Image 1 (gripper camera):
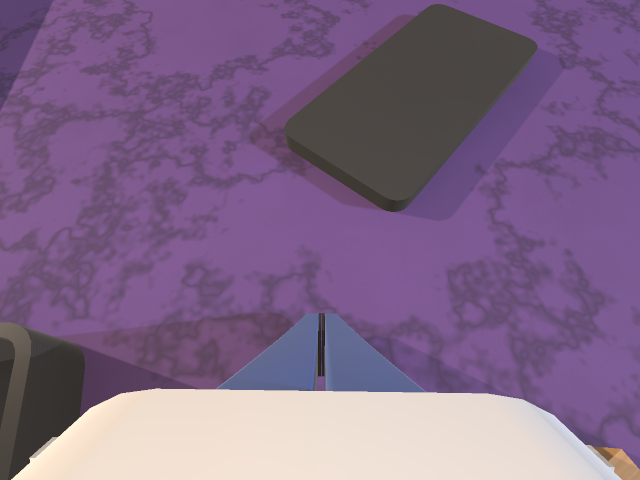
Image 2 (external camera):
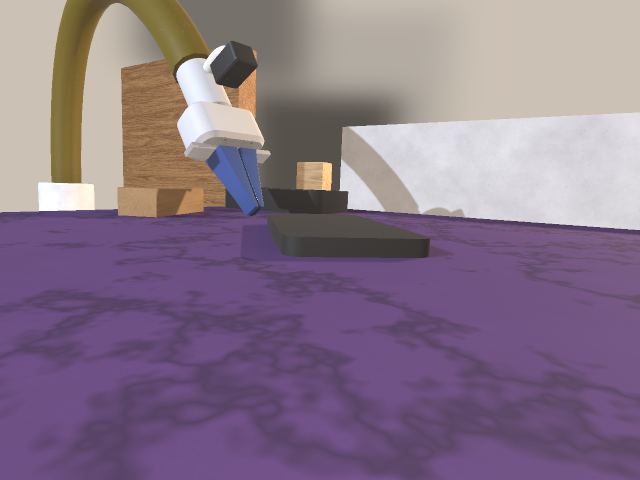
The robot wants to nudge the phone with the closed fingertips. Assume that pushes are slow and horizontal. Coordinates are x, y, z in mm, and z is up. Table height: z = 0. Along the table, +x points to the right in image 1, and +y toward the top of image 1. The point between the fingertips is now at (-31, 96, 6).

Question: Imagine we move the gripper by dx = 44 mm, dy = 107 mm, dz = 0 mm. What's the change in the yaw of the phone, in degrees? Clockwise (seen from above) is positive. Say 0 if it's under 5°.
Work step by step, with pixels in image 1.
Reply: The push goes from (321, 333) to (403, 132).
In image 1, it goes mostly up.
The center of mass is at (419, 89).
The push's line passes through the center of mass.
Pushing up, through the center of mass, slides it with almost no turn.
Answer: 0

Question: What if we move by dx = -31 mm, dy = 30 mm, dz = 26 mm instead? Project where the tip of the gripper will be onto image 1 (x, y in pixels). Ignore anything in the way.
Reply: (234, 233)
